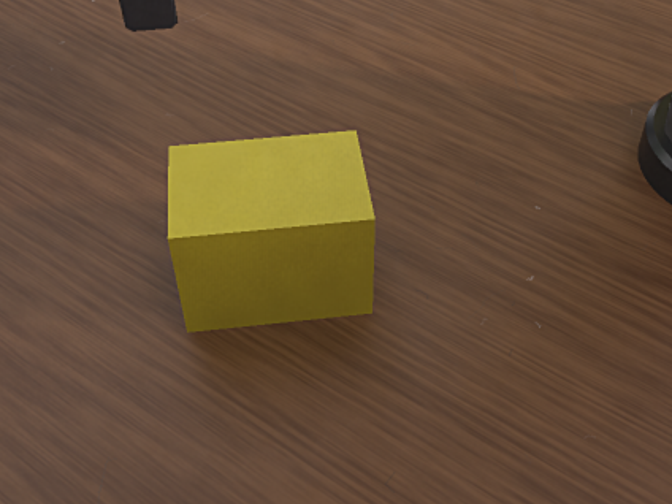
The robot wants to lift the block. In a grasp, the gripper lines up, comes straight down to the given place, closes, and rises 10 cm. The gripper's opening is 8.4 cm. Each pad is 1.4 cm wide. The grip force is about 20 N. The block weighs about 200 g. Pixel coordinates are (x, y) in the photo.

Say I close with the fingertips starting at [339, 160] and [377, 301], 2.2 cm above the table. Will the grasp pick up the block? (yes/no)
yes
